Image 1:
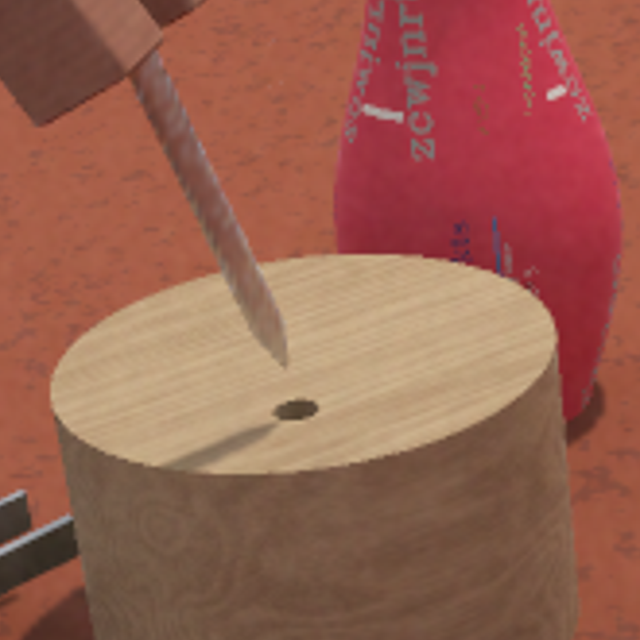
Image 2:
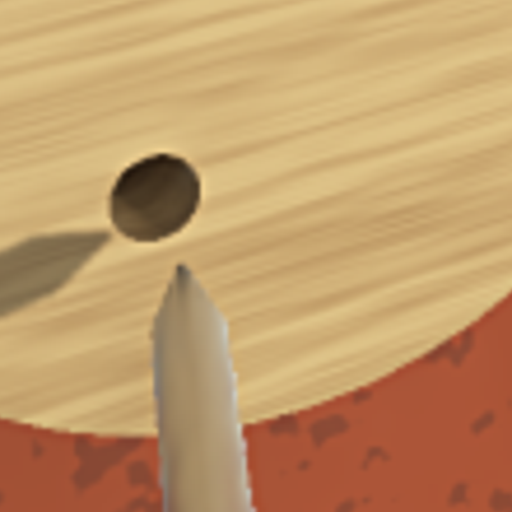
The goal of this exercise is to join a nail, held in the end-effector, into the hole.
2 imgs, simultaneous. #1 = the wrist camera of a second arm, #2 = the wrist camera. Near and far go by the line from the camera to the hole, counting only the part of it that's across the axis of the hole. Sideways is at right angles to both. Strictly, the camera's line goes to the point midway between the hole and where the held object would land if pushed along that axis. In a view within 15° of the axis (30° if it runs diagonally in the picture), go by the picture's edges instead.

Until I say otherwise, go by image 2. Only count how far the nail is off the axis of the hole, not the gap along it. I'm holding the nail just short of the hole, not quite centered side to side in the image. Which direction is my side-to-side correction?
Rightward.
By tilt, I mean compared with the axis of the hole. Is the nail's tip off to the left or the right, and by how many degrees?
The right, 17°
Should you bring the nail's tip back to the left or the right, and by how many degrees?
The left, 17°
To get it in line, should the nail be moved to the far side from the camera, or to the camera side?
To the camera side, 0.6 mm.
